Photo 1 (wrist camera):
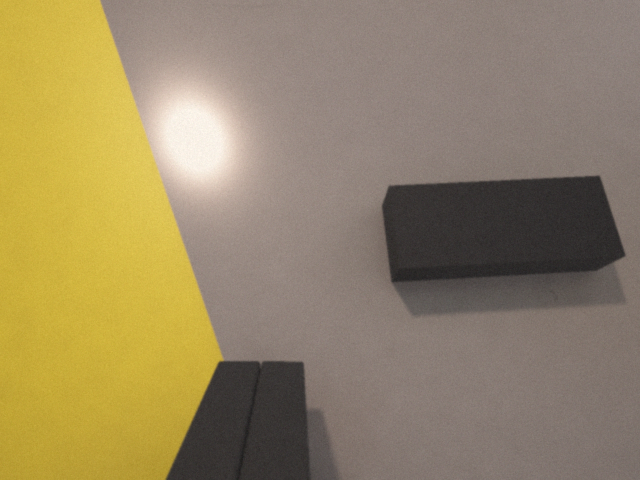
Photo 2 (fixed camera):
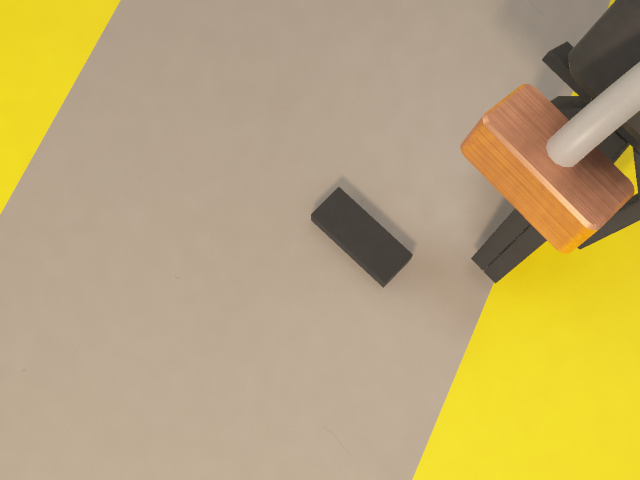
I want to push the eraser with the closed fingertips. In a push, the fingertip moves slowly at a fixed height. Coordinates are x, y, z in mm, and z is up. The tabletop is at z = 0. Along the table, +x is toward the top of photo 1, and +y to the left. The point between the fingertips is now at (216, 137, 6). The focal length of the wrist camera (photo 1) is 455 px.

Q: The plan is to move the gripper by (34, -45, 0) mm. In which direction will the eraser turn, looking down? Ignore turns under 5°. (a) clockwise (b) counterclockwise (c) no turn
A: a

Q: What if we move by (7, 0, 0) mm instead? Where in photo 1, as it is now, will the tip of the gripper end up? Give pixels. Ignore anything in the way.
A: (264, 362)
